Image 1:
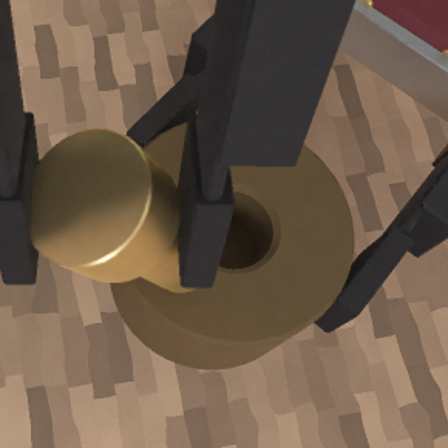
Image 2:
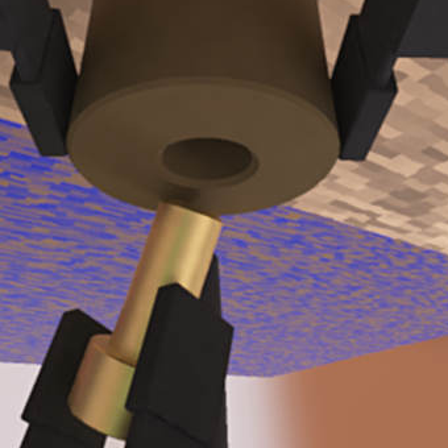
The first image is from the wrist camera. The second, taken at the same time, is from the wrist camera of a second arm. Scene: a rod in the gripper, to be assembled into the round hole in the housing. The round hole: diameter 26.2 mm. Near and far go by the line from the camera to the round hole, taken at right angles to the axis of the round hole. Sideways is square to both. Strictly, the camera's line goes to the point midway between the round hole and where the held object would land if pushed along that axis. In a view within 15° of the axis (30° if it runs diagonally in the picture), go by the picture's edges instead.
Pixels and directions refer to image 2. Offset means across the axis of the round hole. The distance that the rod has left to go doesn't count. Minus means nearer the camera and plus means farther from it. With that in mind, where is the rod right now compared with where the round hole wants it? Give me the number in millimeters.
+19.5 mm

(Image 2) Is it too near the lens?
No

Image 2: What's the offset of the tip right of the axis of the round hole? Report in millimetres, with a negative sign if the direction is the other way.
-3.7

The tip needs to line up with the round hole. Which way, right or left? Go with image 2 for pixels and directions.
right

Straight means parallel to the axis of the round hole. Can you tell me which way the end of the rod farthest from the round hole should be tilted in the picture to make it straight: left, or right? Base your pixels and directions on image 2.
Right

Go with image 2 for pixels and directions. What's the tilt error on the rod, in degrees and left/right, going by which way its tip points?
18° right

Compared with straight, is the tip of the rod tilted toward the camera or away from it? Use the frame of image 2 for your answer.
The tip is tilted 21° toward the camera.

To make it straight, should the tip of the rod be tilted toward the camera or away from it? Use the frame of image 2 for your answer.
The tip should be tilted 21° away from the camera.
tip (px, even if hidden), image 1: [184, 259]
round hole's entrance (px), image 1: [232, 226]
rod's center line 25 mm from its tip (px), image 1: [151, 238]
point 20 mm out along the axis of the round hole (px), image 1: [246, 202]
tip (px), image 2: [193, 206]
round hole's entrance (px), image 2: [206, 165]
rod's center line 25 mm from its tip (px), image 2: [165, 286]
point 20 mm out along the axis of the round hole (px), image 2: [205, 232]
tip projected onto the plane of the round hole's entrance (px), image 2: [193, 195]
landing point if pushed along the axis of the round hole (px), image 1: [183, 263]

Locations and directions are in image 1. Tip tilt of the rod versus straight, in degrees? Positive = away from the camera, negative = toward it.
+15°

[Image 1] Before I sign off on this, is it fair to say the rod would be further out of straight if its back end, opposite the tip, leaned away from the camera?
No
